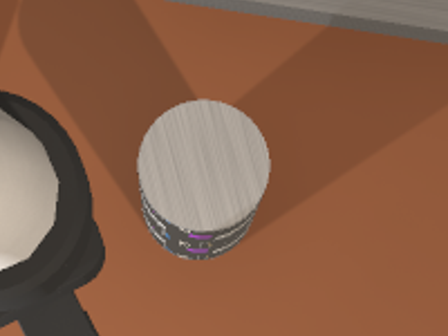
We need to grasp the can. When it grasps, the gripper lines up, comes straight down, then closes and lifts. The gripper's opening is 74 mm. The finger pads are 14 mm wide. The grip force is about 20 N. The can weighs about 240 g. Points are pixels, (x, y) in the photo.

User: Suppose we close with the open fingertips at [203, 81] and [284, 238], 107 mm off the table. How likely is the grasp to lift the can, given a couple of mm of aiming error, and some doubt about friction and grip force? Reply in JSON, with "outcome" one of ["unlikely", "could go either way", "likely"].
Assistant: {"outcome": "could go either way"}
